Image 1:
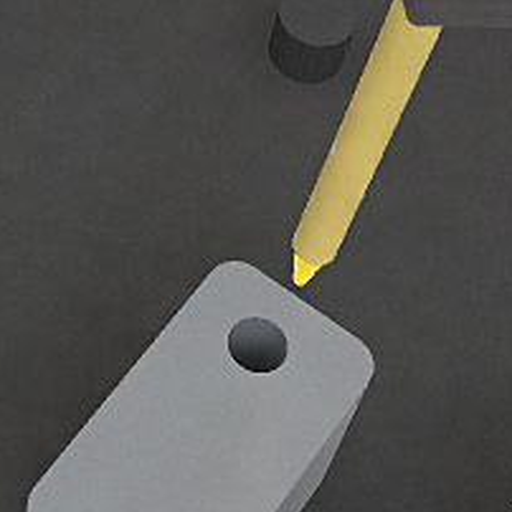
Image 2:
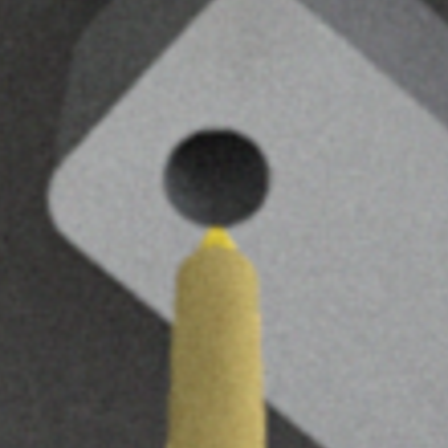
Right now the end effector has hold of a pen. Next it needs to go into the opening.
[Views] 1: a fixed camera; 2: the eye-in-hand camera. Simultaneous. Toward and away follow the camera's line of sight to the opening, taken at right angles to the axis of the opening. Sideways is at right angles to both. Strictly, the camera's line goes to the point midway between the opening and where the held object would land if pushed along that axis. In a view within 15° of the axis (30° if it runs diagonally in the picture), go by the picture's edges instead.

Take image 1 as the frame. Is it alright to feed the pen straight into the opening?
Not yet. Shift the pen 2.7 mm left and 1.2 mm toward the camera. Then slide it straight in.
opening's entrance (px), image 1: (257, 344)
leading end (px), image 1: (294, 290)
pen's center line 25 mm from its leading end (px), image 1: (328, 214)
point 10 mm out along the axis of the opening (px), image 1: (267, 318)
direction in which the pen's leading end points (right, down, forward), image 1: [-0.11, 0.62, 0.77]
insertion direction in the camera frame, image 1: [-0.08, 0.63, 0.78]
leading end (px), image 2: (216, 225)
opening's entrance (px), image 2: (216, 178)
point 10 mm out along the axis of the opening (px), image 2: (216, 215)
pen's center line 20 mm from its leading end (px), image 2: (216, 305)
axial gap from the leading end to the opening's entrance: 20.0 mm
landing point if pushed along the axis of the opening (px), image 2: (217, 150)
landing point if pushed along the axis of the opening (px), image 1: (274, 344)
